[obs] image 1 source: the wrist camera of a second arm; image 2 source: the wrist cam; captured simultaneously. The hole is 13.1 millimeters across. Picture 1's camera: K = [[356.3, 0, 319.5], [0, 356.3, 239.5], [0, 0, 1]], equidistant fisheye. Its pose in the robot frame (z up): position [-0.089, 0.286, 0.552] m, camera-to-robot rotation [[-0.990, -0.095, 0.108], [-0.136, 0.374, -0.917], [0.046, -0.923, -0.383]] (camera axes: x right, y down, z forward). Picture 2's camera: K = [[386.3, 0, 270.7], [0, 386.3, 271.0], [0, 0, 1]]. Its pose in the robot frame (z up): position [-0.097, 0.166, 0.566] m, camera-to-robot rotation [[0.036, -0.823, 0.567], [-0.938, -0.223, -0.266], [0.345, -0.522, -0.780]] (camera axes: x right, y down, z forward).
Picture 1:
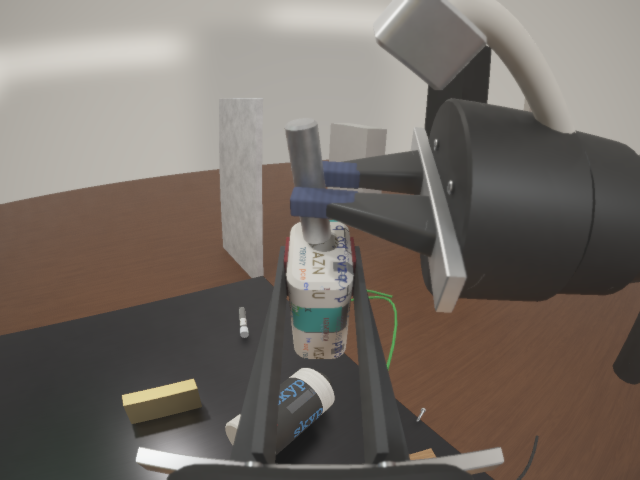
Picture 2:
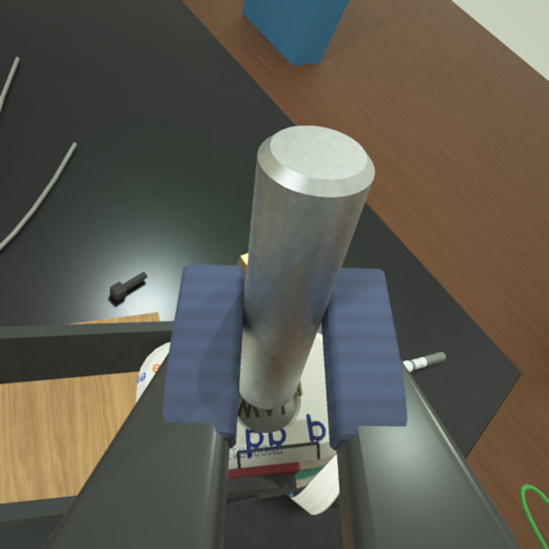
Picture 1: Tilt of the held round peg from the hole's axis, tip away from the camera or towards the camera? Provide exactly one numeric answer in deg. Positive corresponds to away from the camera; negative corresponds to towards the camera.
-5.7

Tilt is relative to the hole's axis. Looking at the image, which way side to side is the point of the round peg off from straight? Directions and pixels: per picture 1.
Right

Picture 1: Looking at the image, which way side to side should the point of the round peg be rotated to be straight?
Left

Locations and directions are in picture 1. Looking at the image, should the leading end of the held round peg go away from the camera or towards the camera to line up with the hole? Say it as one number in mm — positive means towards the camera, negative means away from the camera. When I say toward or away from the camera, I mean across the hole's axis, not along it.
0.3
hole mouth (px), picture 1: (324, 240)
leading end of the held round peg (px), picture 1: (317, 237)
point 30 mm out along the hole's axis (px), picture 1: (324, 184)
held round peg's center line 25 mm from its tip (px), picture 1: (310, 188)
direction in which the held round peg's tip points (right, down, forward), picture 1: [0.12, 0.81, 0.58]
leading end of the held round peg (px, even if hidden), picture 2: (266, 381)
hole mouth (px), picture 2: (266, 398)
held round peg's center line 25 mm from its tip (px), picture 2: (282, 310)
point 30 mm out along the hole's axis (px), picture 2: (269, 336)
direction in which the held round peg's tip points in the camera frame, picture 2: [-0.11, 0.66, 0.74]
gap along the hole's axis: 1.6 mm
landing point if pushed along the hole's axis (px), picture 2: (266, 384)
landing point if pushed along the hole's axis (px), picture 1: (317, 240)
